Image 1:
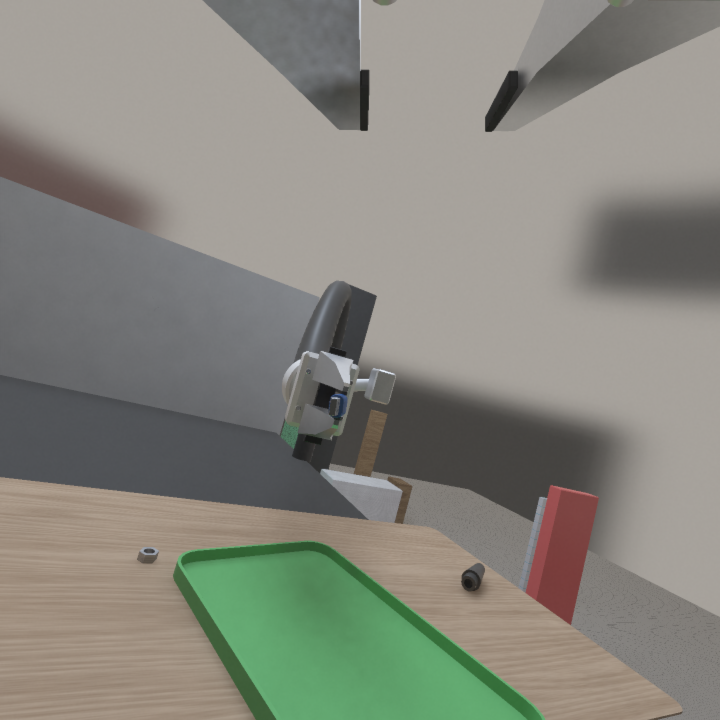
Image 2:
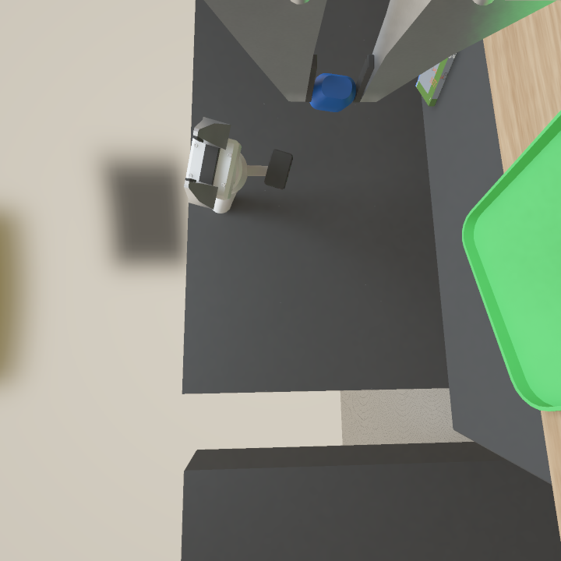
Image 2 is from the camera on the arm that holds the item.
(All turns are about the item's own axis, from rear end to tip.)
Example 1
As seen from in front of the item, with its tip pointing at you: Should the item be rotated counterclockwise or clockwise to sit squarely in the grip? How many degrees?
7 degrees clockwise
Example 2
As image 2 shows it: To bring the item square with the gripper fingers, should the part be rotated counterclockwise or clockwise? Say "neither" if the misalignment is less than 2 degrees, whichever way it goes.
counterclockwise
